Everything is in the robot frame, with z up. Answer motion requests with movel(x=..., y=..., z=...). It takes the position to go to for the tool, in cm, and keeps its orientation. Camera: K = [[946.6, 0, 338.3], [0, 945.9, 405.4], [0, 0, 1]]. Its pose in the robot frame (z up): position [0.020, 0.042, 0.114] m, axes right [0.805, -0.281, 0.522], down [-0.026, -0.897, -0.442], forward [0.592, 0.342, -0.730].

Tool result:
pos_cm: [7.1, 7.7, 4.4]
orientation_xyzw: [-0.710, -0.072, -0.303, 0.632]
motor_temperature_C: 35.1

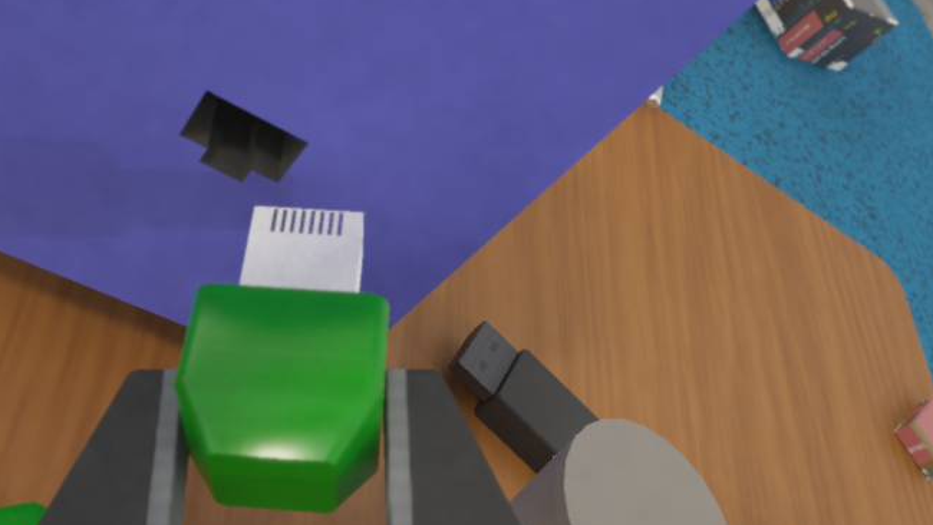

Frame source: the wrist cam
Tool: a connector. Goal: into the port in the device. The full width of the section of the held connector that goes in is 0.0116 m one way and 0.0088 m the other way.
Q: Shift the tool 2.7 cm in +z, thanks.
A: movel(x=7.1, y=7.7, z=7.1)
